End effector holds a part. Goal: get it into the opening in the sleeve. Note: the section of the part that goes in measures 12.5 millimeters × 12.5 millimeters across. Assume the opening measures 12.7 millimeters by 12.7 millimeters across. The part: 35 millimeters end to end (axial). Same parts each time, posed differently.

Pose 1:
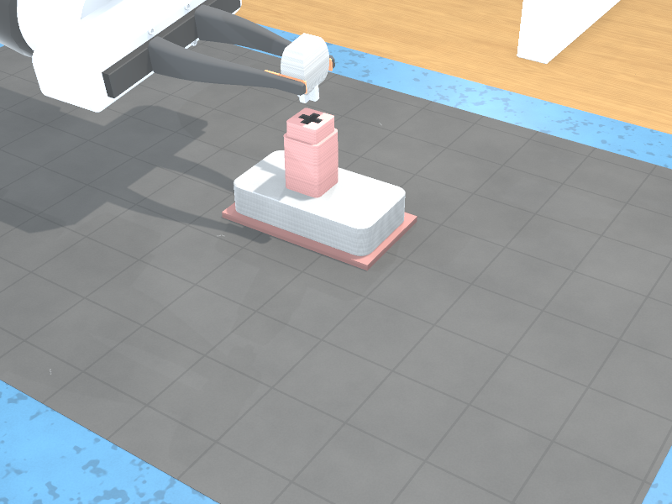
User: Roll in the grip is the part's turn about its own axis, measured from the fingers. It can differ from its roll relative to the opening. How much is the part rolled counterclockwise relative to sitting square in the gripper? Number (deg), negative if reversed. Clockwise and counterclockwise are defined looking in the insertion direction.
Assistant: 0

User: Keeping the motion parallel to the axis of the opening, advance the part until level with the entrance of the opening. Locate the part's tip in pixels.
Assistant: [309, 117]

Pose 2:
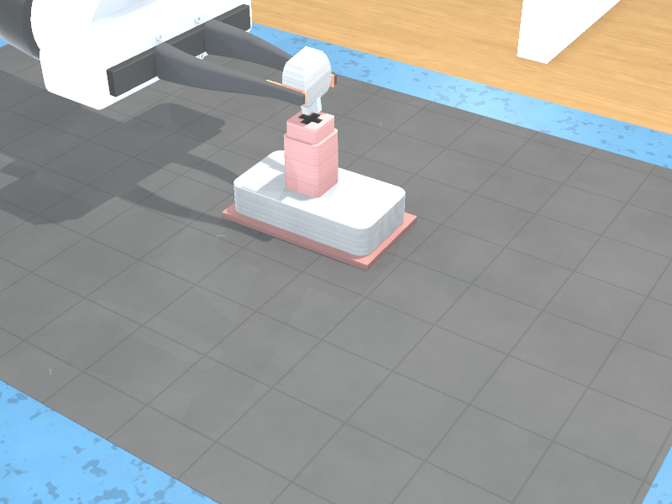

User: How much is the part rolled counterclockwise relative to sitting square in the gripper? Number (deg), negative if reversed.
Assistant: 0

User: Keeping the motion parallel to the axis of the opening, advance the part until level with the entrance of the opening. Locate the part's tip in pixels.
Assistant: [311, 115]

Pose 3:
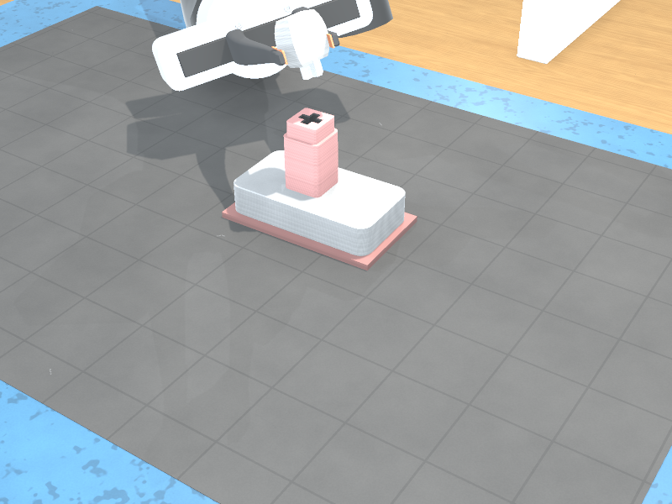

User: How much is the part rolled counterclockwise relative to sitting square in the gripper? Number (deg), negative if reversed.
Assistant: 25

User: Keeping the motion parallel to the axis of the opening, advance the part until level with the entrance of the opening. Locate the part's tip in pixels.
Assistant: [314, 115]

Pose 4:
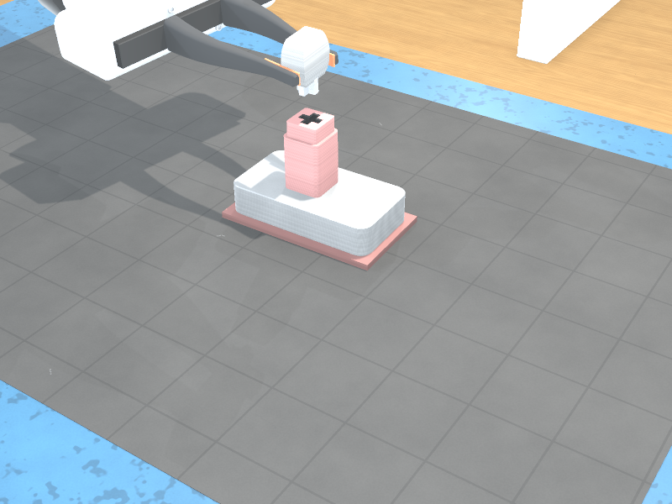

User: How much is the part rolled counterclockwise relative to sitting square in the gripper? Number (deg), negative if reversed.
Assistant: 10

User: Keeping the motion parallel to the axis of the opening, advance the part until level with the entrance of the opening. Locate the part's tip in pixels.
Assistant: [308, 114]

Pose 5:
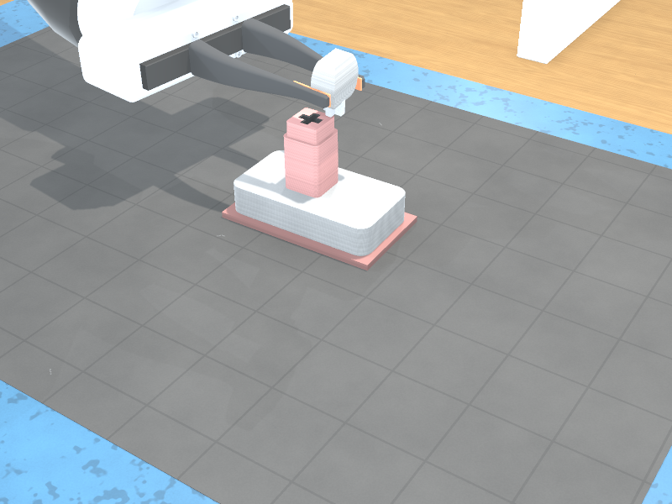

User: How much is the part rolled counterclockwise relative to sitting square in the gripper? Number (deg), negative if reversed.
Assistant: 9

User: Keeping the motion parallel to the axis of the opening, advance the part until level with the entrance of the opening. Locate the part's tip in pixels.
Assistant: [333, 115]

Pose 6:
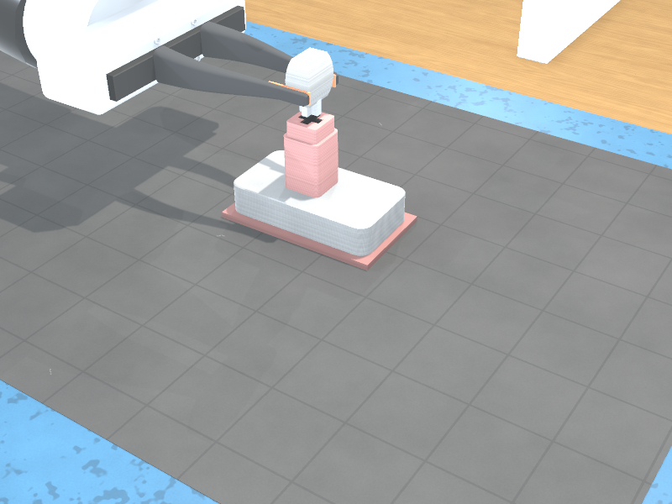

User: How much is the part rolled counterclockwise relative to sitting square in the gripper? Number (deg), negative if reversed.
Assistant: 0

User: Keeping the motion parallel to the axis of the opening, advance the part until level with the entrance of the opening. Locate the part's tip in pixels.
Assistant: [310, 118]

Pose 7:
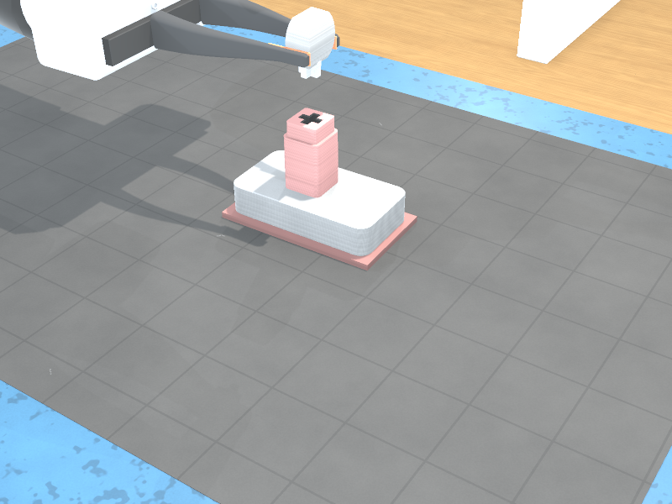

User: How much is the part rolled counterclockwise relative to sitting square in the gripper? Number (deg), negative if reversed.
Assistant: 0

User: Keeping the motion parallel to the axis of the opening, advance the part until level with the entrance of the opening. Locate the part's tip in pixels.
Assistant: [310, 118]

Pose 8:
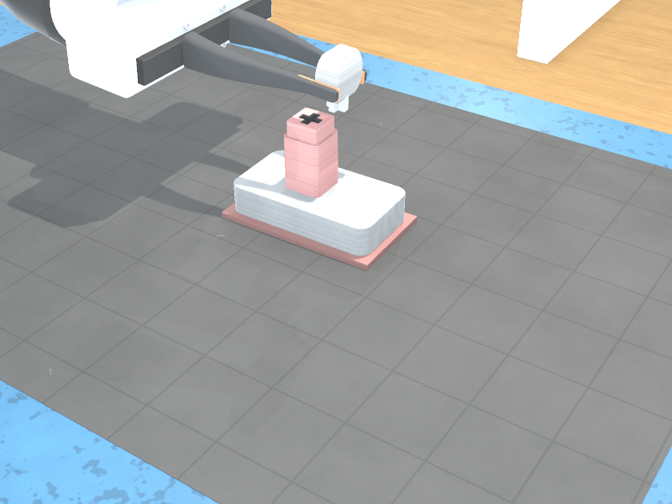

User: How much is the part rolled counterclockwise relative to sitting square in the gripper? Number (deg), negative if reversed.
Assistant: 0

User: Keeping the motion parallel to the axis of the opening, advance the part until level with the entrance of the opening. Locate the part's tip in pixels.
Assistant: [337, 114]
